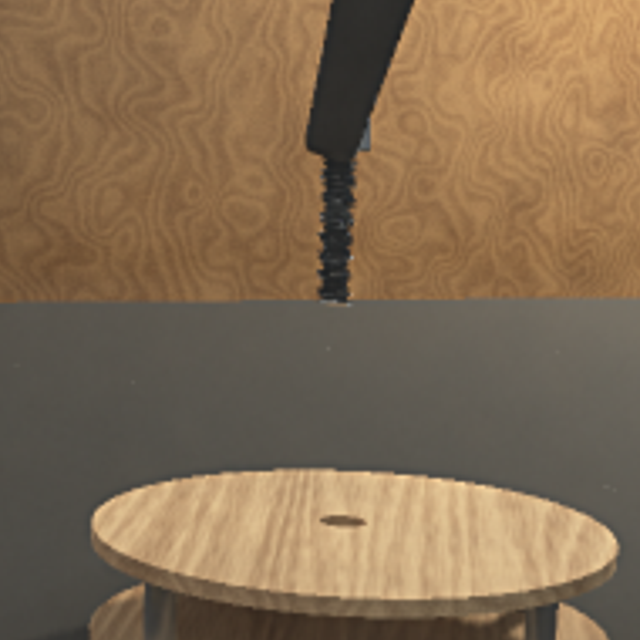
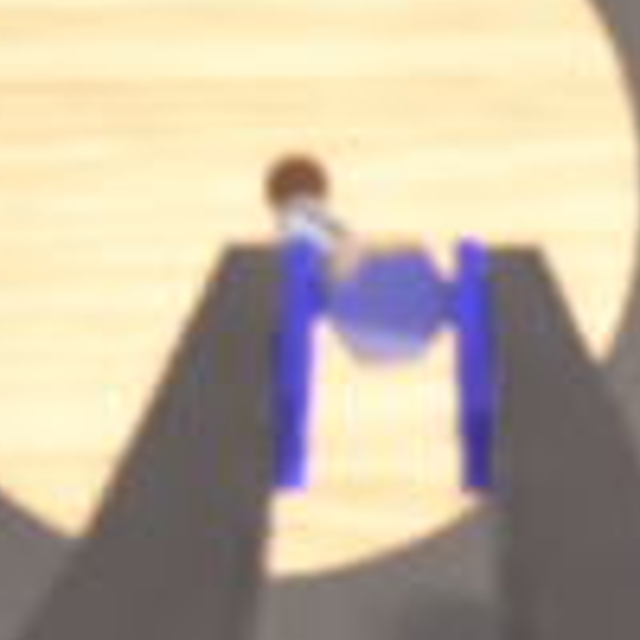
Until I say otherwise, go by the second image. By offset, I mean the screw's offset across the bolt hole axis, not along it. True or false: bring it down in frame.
True
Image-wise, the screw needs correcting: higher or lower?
Lower
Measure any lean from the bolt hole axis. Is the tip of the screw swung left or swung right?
It's swung left.
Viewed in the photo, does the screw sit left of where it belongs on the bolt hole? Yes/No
Yes
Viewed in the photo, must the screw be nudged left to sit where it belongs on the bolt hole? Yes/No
No
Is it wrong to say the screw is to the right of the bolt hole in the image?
Yes
